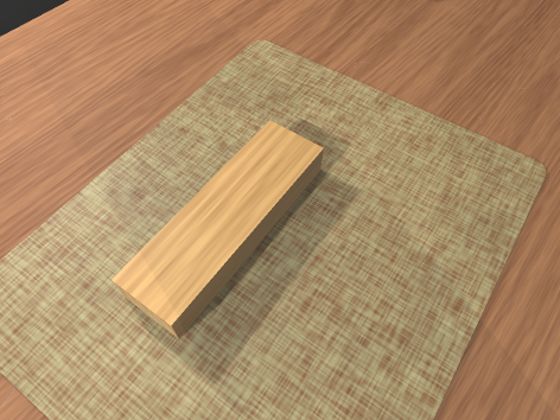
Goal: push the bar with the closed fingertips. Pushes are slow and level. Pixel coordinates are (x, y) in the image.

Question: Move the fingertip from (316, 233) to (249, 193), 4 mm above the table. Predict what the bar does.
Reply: It slides, and turns counterclockwise by about 25° (seen from above).
